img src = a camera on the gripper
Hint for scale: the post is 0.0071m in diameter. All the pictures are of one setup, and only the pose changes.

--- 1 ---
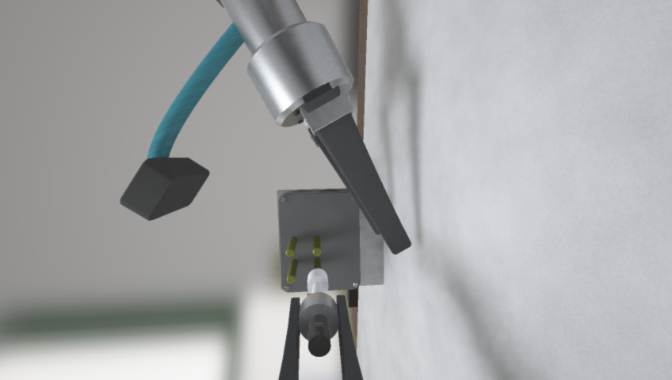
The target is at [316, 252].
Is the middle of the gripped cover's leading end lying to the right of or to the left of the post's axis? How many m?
0.000 m
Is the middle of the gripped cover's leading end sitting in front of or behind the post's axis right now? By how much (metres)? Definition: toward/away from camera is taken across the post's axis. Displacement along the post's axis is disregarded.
0.000 m
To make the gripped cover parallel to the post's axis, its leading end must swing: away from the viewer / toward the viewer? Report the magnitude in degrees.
0 degrees
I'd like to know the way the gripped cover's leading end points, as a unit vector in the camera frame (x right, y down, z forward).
[-0.07, -0.07, 1.00]
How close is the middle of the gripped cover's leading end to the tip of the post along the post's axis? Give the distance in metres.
Hard to tell at this size: probably 0.056 to 0.082 m. A closer look would help.

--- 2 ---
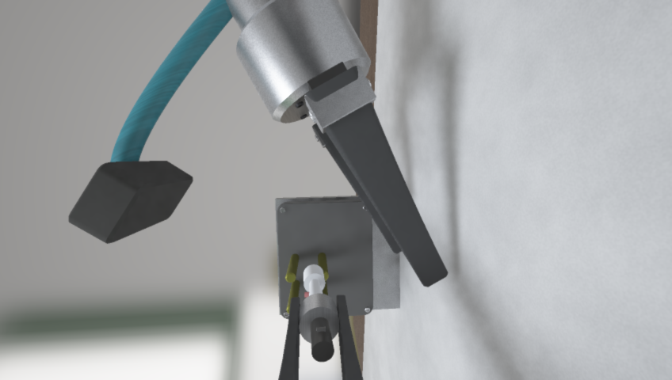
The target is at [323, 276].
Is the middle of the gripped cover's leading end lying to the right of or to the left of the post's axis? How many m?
0.007 m left
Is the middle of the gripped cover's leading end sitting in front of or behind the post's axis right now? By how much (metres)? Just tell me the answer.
0.007 m in front
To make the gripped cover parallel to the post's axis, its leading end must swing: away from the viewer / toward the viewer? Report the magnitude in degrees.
4 degrees away
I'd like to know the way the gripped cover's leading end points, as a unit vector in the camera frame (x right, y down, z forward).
[-0.13, -0.14, 0.98]
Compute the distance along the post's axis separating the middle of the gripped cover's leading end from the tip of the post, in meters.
0.013

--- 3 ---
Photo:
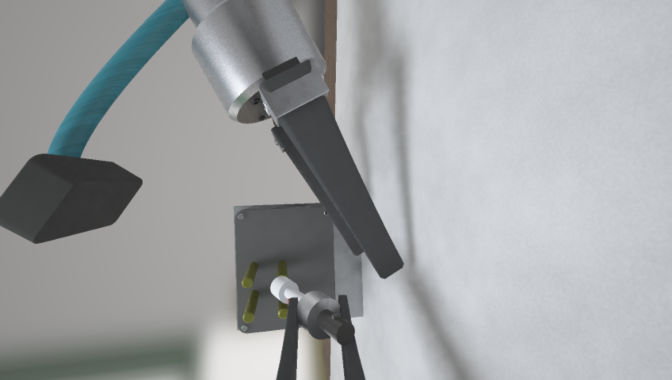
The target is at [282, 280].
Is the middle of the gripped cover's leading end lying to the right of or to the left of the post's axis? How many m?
0.001 m left
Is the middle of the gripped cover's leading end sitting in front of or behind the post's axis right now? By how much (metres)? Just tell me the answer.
0.000 m
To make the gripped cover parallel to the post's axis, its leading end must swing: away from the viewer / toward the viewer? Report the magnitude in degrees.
0 degrees
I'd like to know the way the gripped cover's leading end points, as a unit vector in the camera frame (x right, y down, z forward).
[-0.52, 0.01, 0.85]
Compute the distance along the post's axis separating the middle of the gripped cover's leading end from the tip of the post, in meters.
0.013

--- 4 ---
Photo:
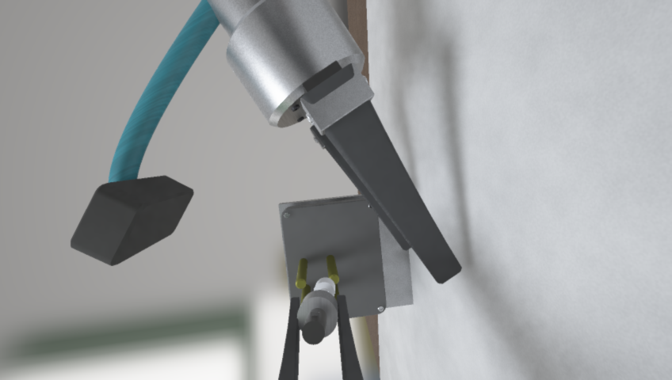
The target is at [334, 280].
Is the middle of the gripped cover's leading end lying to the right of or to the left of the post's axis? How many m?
0.006 m left
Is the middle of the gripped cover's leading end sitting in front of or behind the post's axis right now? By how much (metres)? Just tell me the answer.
0.000 m
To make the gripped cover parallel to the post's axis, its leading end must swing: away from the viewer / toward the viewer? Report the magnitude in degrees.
9 degrees toward
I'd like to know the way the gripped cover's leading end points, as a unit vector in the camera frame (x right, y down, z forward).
[0.03, 0.08, 1.00]
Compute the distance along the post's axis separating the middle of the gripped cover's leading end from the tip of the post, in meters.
0.010

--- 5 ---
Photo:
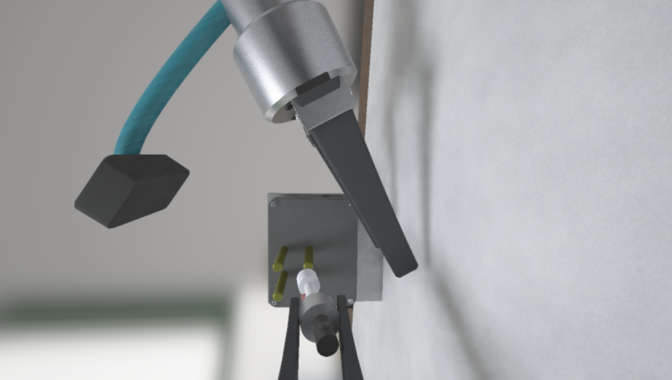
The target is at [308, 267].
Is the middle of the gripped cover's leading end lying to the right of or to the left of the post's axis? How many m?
0.001 m left
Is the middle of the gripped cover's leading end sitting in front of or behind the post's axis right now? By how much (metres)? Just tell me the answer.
0.003 m in front
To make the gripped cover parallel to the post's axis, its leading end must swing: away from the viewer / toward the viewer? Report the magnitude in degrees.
1 degree toward
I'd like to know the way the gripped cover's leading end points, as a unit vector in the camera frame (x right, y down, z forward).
[-0.21, -0.07, 0.98]
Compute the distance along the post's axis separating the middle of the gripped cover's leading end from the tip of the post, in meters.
0.030

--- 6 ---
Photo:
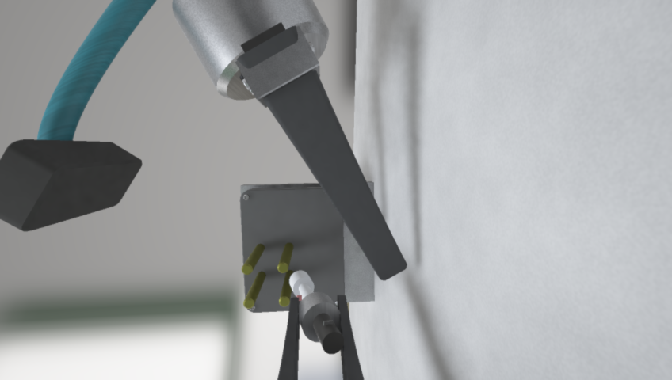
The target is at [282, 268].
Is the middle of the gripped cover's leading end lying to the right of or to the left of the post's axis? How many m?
0.012 m right
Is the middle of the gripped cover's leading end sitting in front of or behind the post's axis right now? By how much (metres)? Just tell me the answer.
0.005 m behind
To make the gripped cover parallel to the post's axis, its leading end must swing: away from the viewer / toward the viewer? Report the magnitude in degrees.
5 degrees toward
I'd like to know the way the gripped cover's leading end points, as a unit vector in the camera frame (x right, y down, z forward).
[-0.30, -0.05, 0.95]
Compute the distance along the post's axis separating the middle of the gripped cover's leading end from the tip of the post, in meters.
0.002

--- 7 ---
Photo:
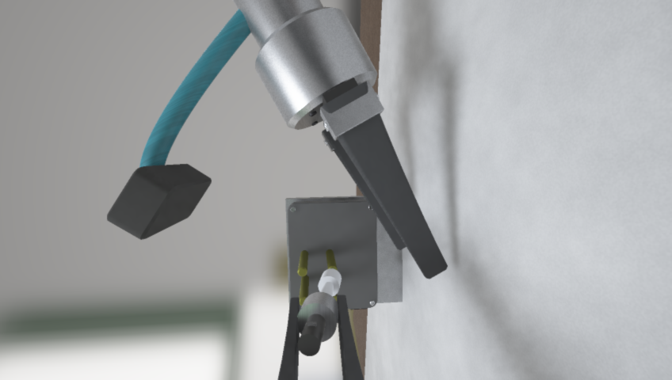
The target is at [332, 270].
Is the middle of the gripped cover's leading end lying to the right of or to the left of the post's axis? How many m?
0.002 m left
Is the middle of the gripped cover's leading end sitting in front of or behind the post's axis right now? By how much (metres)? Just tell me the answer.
0.006 m in front
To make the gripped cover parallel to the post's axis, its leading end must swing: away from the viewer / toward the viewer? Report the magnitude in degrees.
2 degrees toward
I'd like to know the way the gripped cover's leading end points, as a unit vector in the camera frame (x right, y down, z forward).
[0.11, -0.06, 0.99]
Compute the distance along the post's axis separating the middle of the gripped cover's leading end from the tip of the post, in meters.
0.030

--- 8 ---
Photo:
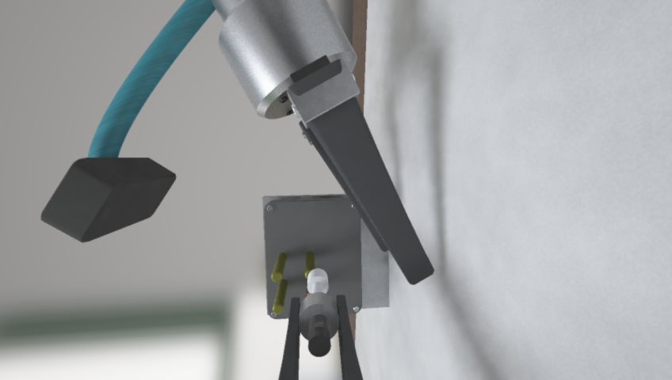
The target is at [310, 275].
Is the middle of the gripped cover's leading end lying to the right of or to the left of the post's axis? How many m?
0.005 m right
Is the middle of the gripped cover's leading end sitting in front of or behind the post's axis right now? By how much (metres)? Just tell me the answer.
0.002 m in front
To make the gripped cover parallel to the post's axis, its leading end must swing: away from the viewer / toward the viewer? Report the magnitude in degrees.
0 degrees
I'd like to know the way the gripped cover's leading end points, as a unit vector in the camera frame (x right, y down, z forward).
[-0.07, -0.07, 1.00]
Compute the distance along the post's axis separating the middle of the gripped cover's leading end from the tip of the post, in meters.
0.011
